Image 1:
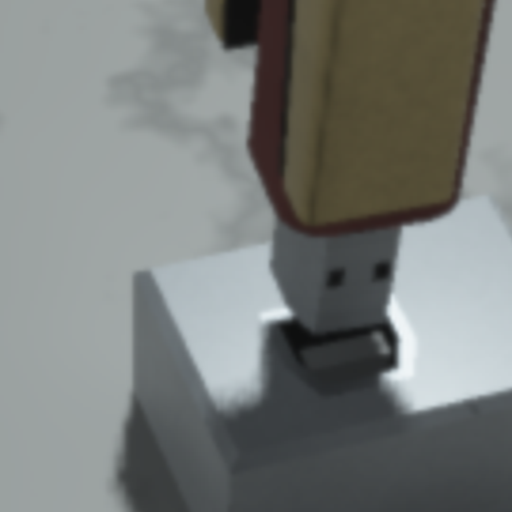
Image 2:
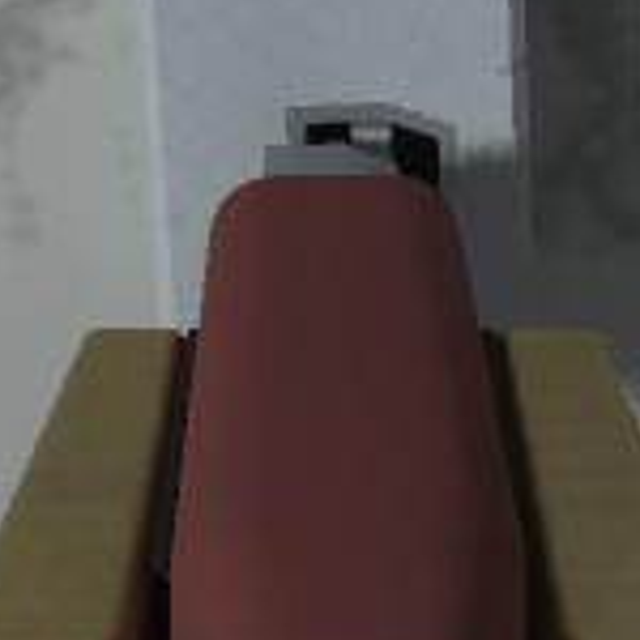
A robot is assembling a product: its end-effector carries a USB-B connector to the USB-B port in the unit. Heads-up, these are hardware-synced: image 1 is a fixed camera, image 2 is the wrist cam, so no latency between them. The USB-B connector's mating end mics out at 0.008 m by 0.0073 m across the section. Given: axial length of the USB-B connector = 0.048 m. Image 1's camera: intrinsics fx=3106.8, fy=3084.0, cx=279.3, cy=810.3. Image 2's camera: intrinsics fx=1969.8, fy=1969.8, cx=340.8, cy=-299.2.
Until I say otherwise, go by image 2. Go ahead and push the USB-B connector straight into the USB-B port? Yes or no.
No. Tilt the USB-B connector's back end 2.4° away from the camera, pivoting on its tip. Roll it 2.8° counterclockwise, as seen from its back end. Move the USB-B connector 2.4 mm right. Then push it straight in.
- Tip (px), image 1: (335, 296)
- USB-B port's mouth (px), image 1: (345, 343)
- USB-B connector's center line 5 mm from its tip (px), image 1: (342, 247)
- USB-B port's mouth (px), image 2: (374, 188)
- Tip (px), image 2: (331, 211)
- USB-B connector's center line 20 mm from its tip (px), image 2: (337, 379)
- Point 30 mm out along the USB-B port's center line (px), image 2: (385, 482)
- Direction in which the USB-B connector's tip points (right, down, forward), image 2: [-0.02, -0.13, 0.99]
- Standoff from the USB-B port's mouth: 2.6 mm
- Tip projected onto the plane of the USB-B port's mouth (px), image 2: (331, 192)
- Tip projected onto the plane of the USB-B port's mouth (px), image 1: (333, 321)
